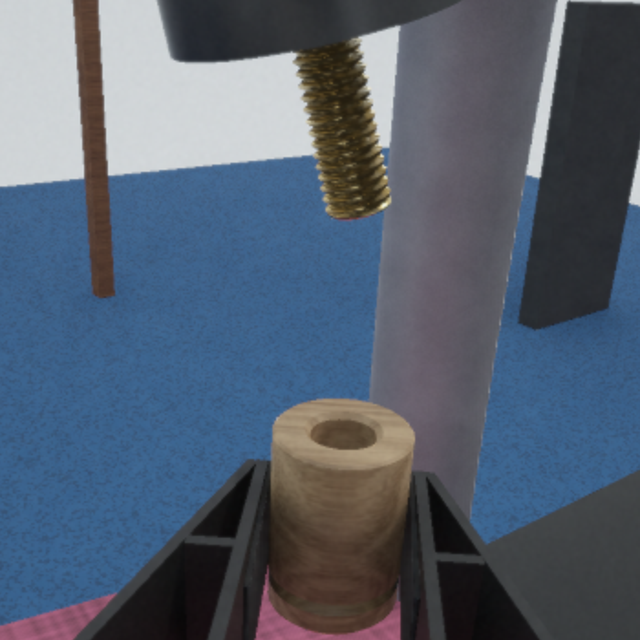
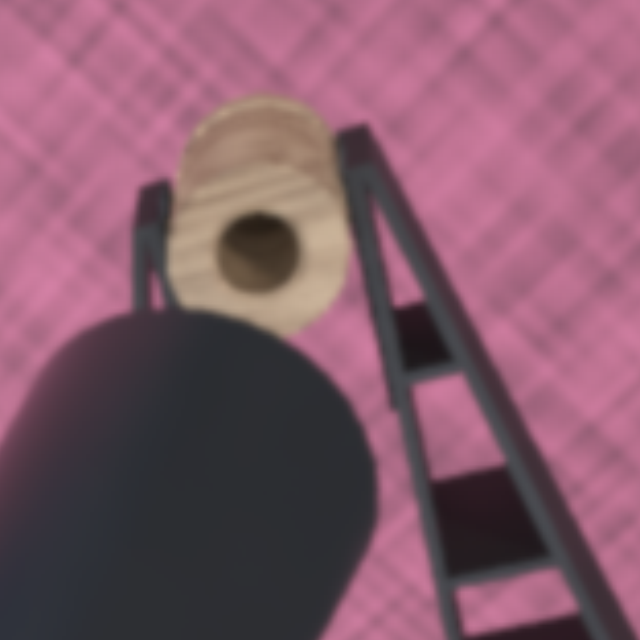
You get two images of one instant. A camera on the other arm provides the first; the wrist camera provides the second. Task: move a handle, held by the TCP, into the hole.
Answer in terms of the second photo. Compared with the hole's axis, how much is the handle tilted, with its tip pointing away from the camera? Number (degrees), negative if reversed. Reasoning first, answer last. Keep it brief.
Tip at (255, 365)
30 mm back along its center line: (162, 536)
If it were straight, that would be at (251, 503)
The difference has a component of 39.2 px away from the camera
At about 11.07 px/mm, that's 39.2 / 11.07 = 3.5 mm
Its tail end leans asin(3.5 / 30) = 7° that way, so its tip points toward the camera
So: -7
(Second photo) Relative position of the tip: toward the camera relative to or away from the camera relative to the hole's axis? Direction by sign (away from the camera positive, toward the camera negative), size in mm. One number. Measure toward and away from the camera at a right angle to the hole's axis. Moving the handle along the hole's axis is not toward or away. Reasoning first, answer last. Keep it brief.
The second photo: tip at (255, 365), hole at (258, 256)
The first photo: tip at (359, 208), hole at (344, 429)
Let g be the gap along the axis, d the offset away from the second photo's camera, and s the offset to the right in the second photo
s ≈ 0.0 mm
In the second photo it looks 9.8 mm out along the axis: 0.32 g + 0.95 d = 9.8
In the first photo it looks 26.1 mm out along the axis: 0.87 g - 0.47 d - 0.12 s = 26.1
Solving: g = 30.1 mm, d = 0.2 mm
So: 0.2
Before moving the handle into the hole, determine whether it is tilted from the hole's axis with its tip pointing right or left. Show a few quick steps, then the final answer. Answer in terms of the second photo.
Tip at (255, 365)
30 mm back along its center line: (162, 536)
If it were straight, that would be at (251, 503)
The difference has a component of 89.1 px left
At about 12.12 px/mm, that's 89.1 / 12.12 = 7.4 mm
Its tail end leans asin(7.4 / 30) = 14° that way, so its tip points right
So: Right
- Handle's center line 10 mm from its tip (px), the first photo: (341, 122)
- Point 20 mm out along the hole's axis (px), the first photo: (354, 287)
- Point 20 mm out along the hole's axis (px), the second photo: (256, 324)
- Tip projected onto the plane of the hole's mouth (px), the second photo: (257, 258)
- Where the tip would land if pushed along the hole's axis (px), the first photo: (343, 430)
